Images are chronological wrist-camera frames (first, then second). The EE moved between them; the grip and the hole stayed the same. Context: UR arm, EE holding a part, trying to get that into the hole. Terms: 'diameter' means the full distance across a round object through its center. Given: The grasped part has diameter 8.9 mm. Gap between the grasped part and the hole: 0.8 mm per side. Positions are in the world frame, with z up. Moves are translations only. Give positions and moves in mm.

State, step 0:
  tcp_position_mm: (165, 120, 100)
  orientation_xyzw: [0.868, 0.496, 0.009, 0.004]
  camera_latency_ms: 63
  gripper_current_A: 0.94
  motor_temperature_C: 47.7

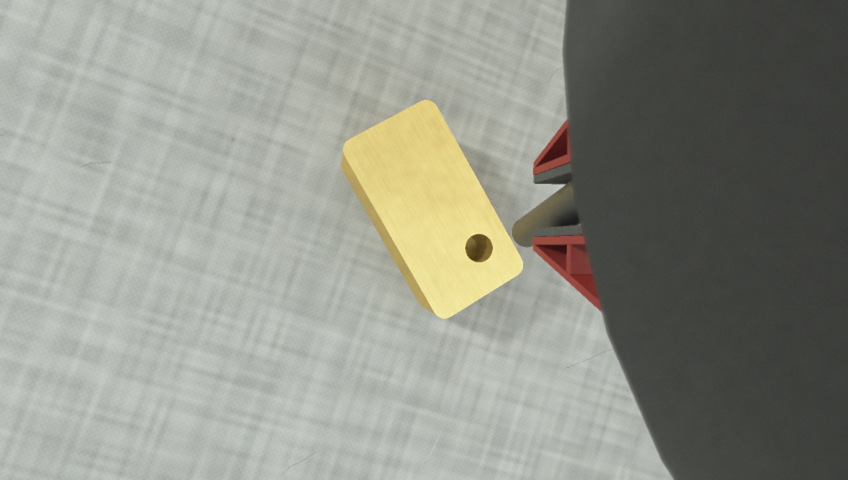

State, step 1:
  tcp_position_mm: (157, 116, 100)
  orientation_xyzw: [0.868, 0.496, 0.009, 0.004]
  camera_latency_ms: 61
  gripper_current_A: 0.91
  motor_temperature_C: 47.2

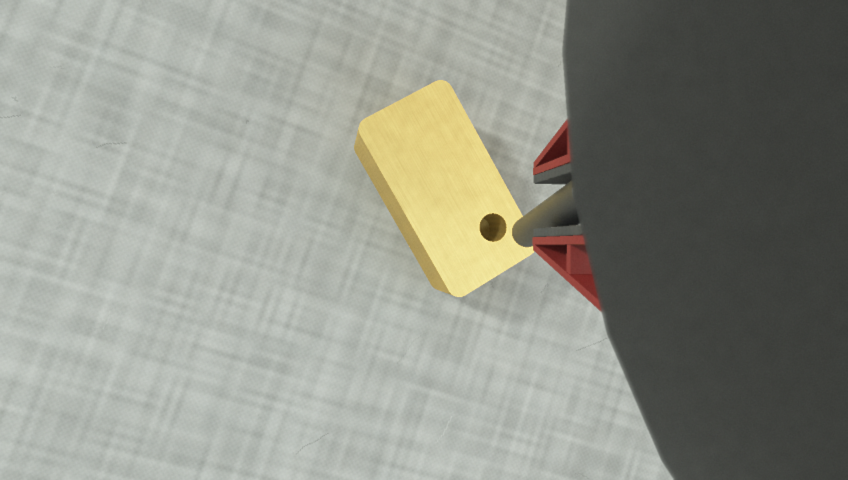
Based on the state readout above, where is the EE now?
(157, 116, 100)
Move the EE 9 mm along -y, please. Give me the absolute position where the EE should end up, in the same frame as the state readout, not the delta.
(157, 107, 100)
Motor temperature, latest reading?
47.2 C
